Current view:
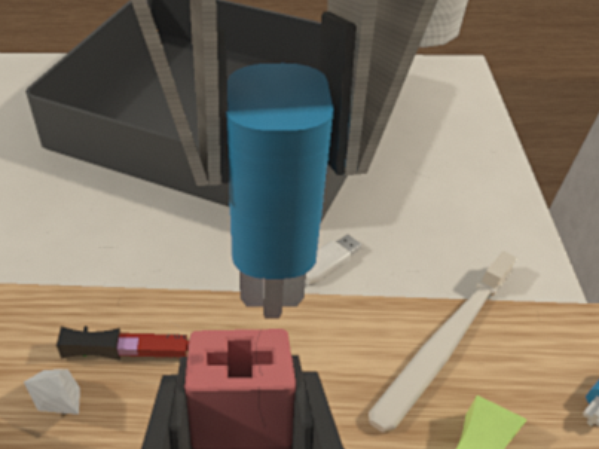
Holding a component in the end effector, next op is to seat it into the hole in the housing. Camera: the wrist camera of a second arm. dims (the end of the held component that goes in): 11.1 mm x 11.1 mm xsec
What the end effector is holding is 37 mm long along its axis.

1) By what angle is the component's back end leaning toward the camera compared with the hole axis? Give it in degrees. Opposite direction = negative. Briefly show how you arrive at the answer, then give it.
If it were straight, the component would be seen about 60° from end-on
It's seen about 49° from end-on
Its back end leans 60 - 49 = 11° toward the camera, so its tip points away from the camera
So: 11
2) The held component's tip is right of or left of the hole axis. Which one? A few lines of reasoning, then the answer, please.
Tip at [271, 301], hole at [239, 356]
Gap along the axis ≈ 11.3 mm
Pushed straight in, it lands at [270, 354]
Its miss has a component of 31.1 px right
Scale that way ≈ 5.35 px/mm
Offset = 31.1 / 5.35 = 5.8 mm
So: Right
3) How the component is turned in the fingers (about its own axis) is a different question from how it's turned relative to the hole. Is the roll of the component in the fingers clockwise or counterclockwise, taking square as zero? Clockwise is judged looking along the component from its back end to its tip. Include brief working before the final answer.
Across its tip, its midline runs from [246, 302] to [296, 301]
Square in the fingers, that would run from [246, 304] to [296, 299]
So it's rolled about 9° clockwise
So: Clockwise
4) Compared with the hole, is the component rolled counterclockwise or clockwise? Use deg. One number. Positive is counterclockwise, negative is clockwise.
-1
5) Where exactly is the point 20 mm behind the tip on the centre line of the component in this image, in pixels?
[274, 202]
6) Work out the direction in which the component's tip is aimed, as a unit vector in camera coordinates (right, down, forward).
[0.01, 0.68, 0.74]
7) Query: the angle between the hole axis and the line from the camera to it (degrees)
55
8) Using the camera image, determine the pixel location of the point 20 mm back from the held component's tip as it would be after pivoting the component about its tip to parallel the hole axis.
[272, 191]
